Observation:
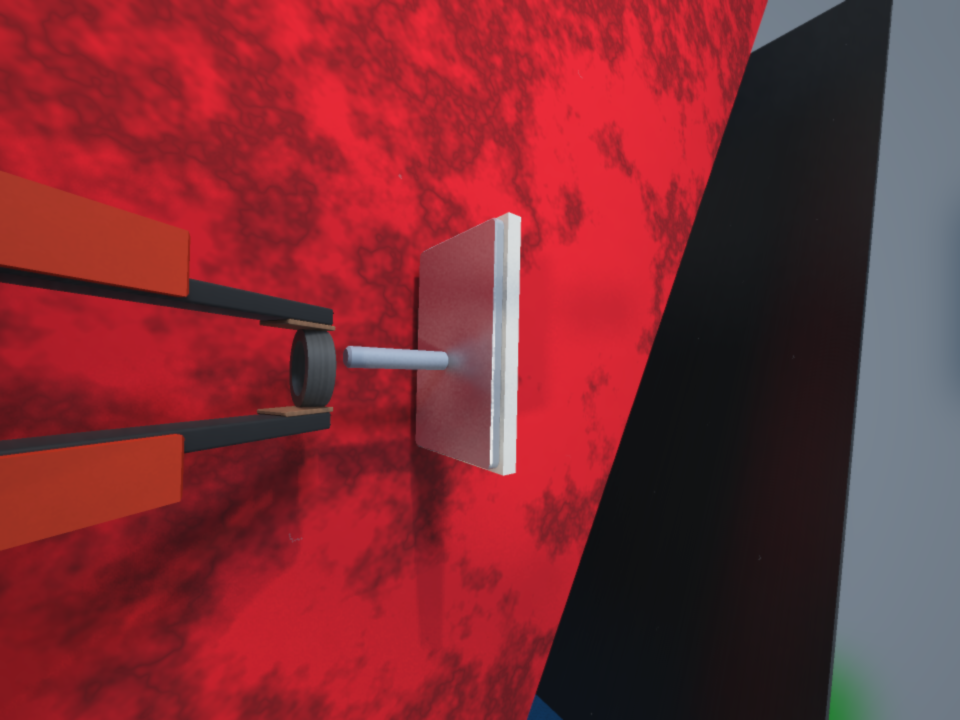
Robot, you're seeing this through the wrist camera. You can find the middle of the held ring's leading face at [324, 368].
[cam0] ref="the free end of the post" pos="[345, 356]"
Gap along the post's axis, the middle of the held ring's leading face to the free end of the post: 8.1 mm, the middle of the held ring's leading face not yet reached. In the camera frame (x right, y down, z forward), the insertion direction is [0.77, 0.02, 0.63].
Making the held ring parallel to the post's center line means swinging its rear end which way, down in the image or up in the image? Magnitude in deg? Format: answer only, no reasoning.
down, 0.3°
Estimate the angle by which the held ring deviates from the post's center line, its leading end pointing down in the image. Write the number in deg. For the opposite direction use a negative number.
0.3
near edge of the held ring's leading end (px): [336, 369]
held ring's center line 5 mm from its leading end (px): [310, 368]
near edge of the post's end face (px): [348, 356]
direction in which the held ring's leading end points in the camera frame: [0.77, 0.03, 0.63]
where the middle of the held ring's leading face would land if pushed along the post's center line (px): [345, 369]
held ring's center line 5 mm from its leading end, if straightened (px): [310, 368]
